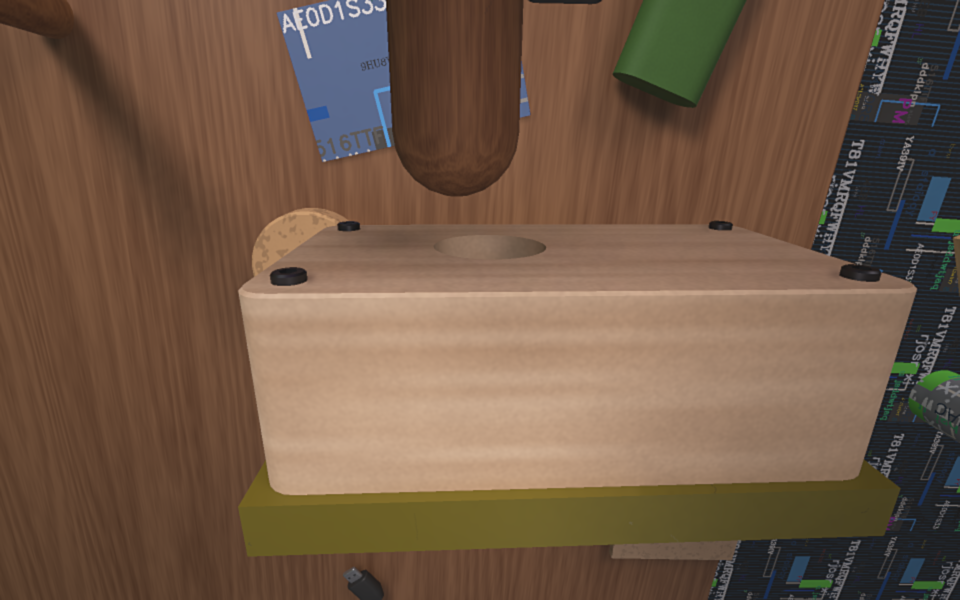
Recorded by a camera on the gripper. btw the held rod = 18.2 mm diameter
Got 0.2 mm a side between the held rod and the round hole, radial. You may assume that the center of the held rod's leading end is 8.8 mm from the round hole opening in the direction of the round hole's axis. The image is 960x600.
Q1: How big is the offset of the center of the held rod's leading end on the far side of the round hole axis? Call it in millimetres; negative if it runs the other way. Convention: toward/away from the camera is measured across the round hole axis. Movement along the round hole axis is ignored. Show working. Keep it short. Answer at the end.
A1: Tip at (456, 195), round hole at (489, 245)
Gap along the axis ≈ 8.8 mm
Pushed straight in, it lands at (457, 252)
Its miss has a component of 6.8 px nearer to the camera
Scale that way ≈ 1.38 px/mm
Offset = 6.8 / 1.38 = 4.9 mm
Answer: -4.9
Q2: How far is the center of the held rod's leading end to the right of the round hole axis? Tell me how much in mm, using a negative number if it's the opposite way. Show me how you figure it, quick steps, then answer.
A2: Tip at (456, 195), round hole at (489, 245)
Gap along the axis ≈ 8.8 mm
Pushed straight in, it lands at (457, 252)
Its miss has a component of 32.6 px to the left
Scale that way ≈ 6.21 px/mm
Offset = 32.6 / 6.21 = 5.2 mm
Answer: -5.2
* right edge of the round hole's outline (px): (545, 246)
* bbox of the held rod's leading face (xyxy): [444, 193, 468, 196]
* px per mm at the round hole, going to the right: 6.0
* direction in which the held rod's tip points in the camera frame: [-0.01, 0.95, 0.32]
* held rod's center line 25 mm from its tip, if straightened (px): (455, 4)
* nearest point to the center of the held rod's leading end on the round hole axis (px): (490, 191)
